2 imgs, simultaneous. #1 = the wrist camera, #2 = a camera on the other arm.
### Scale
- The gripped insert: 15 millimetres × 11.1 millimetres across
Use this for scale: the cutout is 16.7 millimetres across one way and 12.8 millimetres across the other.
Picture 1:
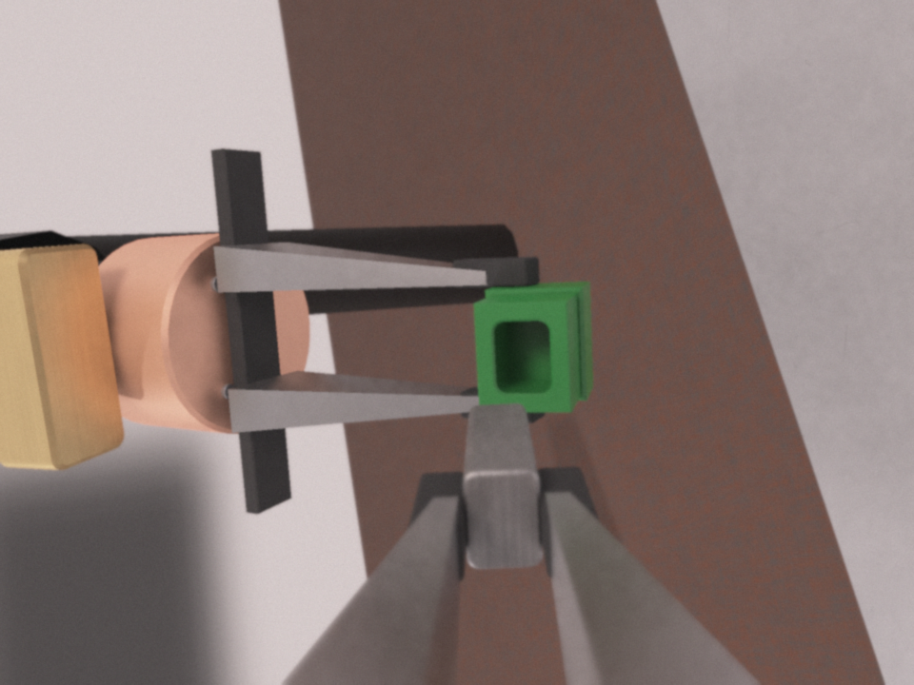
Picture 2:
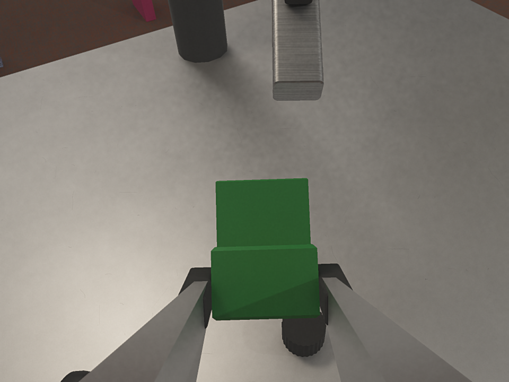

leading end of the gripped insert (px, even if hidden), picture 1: (498, 440)
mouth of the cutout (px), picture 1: (522, 358)
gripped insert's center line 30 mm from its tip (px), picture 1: (501, 496)
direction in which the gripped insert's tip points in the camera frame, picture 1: [0.03, -0.17, 0.98]
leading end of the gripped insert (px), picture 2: (297, 92)
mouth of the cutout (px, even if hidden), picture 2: (261, 183)
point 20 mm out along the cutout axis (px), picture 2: (259, 117)
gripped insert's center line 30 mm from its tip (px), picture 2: (295, 10)
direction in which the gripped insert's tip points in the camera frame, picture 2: [0.00, 0.95, -0.31]
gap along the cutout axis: 27.5 mm
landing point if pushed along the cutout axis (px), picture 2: (301, 182)
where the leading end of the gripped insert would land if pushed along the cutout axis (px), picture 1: (523, 408)

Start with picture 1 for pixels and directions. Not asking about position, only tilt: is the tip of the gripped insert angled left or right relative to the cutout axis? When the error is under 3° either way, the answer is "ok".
left

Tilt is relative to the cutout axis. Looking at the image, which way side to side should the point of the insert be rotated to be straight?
Right

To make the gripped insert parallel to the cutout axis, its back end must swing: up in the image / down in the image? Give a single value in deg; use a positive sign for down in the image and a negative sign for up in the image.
-1

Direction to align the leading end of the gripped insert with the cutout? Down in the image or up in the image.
up

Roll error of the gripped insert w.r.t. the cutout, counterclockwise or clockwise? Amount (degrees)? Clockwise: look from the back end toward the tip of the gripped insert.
0°
